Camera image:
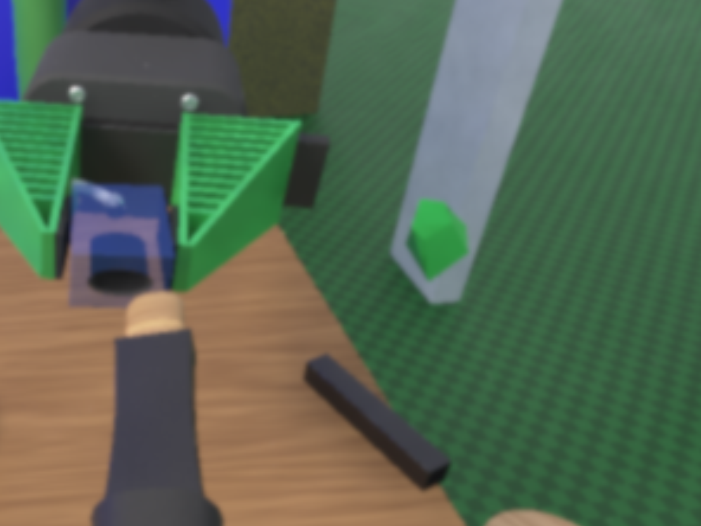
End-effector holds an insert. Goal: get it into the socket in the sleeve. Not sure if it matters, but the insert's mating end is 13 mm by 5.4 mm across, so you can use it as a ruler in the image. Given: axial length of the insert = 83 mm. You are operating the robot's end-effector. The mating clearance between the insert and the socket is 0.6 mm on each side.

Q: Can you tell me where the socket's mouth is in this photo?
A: (120, 282)
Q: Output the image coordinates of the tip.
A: (154, 300)
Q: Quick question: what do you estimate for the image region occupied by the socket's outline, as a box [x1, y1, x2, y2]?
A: [90, 271, 149, 293]
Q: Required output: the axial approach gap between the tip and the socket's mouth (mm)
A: 5
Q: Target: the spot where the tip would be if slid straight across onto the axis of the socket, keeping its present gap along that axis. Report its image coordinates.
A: (121, 296)
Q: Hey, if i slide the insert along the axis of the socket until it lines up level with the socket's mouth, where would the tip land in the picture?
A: (153, 286)
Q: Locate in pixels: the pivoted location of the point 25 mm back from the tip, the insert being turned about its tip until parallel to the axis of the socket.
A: (164, 377)
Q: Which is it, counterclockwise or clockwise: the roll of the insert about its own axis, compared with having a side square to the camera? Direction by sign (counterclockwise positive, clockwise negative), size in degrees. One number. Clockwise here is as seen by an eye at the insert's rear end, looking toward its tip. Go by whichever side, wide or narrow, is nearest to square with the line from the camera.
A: +10
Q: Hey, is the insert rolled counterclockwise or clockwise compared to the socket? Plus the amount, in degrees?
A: 16° counterclockwise
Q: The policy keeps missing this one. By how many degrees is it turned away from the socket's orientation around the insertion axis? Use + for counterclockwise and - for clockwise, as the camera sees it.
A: 16°
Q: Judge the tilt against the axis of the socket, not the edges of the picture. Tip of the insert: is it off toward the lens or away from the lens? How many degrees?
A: Away from the lens, 3°
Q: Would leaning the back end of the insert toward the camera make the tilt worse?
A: Yes
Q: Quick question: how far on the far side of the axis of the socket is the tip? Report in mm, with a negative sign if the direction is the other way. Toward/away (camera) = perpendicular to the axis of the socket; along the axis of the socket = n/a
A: +2
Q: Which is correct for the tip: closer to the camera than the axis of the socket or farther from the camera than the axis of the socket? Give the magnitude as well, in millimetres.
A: 2 mm farther
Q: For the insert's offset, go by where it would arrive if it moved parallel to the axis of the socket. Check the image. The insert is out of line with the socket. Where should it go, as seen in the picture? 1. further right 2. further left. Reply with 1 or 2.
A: 2
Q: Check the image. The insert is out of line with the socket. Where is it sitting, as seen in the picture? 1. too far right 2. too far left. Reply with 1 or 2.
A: 1
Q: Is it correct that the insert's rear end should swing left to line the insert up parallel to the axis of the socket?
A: No
